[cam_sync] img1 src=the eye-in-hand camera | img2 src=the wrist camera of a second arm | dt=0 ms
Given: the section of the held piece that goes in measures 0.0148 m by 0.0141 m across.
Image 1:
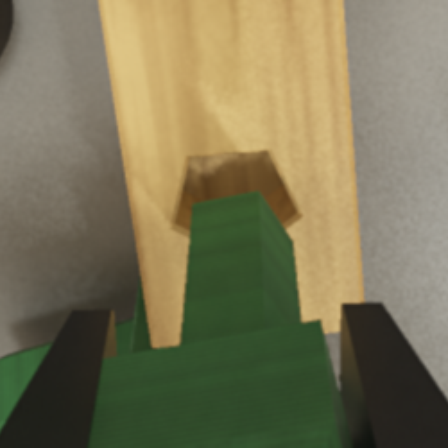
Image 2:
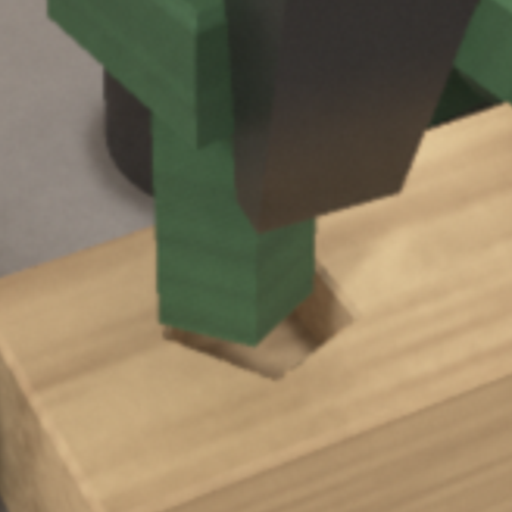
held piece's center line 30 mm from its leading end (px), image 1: (236, 438)
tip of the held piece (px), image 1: (236, 236)
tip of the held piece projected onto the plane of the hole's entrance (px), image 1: (235, 222)
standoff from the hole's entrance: 3.1 mm
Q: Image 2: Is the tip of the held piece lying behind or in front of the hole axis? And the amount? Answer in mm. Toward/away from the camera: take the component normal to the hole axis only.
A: in front, 1.4 mm
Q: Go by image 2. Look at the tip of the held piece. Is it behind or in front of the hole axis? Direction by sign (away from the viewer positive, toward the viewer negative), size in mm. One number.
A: -1.4
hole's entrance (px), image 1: (234, 203)
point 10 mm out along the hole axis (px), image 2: (258, 223)
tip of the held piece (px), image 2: (228, 289)
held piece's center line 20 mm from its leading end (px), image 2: (228, 117)
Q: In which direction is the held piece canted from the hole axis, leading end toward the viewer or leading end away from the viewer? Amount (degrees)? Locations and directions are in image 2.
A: toward, 1°
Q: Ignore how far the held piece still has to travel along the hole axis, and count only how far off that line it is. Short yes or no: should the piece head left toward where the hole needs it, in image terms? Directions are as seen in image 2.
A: No
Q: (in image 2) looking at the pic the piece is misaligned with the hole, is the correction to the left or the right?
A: to the right
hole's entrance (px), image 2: (256, 303)
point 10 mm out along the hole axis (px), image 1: (235, 252)
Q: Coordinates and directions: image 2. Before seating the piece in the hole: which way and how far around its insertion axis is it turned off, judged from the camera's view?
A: counterclockwise 8°
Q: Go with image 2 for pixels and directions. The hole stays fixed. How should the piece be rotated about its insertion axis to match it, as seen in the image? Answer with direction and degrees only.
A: clockwise 8 degrees
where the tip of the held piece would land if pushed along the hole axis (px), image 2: (227, 313)
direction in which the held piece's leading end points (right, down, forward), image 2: [0.05, 0.81, 0.59]
